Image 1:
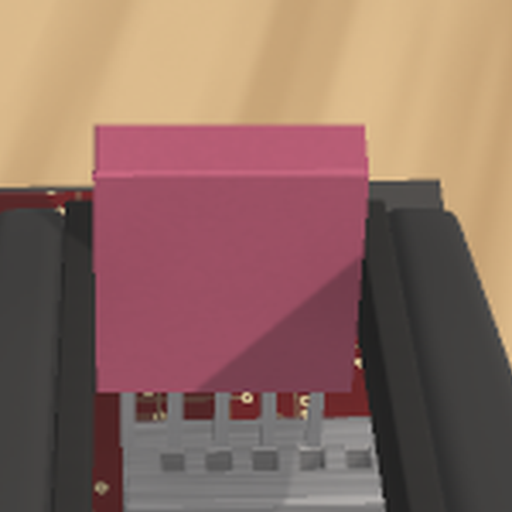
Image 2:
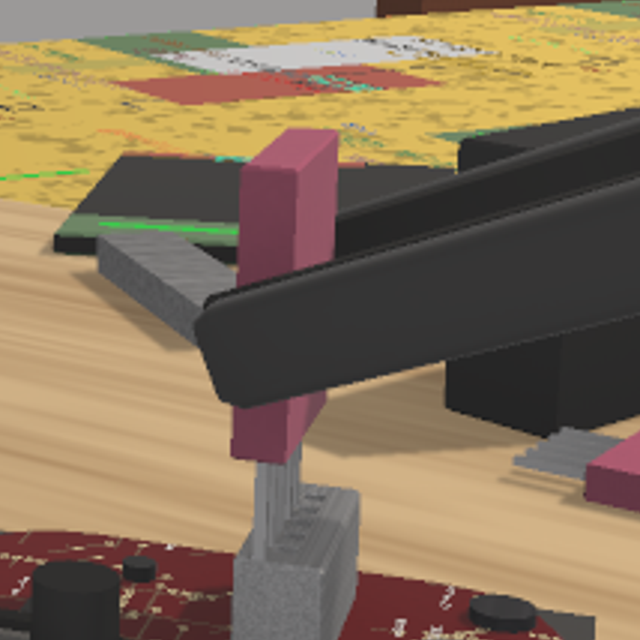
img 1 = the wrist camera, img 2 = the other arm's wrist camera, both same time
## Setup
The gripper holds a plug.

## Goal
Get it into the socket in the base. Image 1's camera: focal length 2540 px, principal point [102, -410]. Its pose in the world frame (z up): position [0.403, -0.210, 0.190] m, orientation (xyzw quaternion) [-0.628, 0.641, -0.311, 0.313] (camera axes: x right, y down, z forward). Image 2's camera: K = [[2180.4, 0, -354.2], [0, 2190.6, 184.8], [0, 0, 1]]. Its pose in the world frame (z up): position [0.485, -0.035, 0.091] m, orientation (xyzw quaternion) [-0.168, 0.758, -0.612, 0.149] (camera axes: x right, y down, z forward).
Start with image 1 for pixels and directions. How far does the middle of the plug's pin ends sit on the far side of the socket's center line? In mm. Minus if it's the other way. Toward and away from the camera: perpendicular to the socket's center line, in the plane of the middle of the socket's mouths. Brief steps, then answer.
Image 1: lower end at [220, 441], socket at [265, 458]
Image 2: lower end at [276, 530], socket at [300, 521]
Let g be the gap along the axis, d the offset away from image 1's camera, and s the offset to the right in image 1
s ≈ -3.4 mm
In image 1 it looks 1.0 mm out along the axis: 0.55 g + 0.83 d + 0.01 s = 1.0
In image 2 it looks -0.9 mm out along the axis: 0.94 g + 0.08 d + 0.33 s = -0.9
Solving: g = 0.1 mm, d = 1.2 mm
=> 1.2

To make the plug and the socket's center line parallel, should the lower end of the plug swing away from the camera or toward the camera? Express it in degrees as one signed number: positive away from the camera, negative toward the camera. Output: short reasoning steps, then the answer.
If it were straight, the plug would be seen about 34° from end-on
It's seen about 34° from end-on
Its top leans 34 - 34 = 0°
=> 0

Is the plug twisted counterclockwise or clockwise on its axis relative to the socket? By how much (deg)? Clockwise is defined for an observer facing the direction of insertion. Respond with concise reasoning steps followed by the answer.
Across its lower end, its midline runs from [121, 441] to [320, 441]
Matched to the socket, that would run from [121, 443] to [320, 439]
So it's rolled about 1° clockwise
=> 1° clockwise

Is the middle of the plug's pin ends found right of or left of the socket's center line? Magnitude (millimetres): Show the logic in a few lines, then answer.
Lower end at [220, 441], socket at [265, 458]
Gap along the axis ≈ 0.2 mm
Pushed straight in, it lands at [220, 442]
Its miss has a component of 45.5 px left
Scale that way ≈ 13.28 px/mm
Offset = 45.5 / 13.28 = 3.4 mm
=> 3.4 mm left

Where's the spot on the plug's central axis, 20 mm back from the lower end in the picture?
[226, 275]

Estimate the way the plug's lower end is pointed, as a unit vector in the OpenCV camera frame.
[0.01, 0.79, 0.61]

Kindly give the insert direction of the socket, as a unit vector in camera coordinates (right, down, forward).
[0.01, 0.79, 0.61]

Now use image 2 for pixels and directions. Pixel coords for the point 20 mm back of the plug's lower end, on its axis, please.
[285, 307]

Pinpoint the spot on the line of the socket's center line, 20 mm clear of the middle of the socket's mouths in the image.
[309, 301]

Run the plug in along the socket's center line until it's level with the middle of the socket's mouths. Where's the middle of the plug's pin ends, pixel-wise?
[276, 532]

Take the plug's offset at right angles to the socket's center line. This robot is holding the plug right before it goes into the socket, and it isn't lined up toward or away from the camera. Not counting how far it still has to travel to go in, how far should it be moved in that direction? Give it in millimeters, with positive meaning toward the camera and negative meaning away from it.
-3.0 mm

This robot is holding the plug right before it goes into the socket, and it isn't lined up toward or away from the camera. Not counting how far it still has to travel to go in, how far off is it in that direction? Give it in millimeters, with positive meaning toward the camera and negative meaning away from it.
+3.0 mm
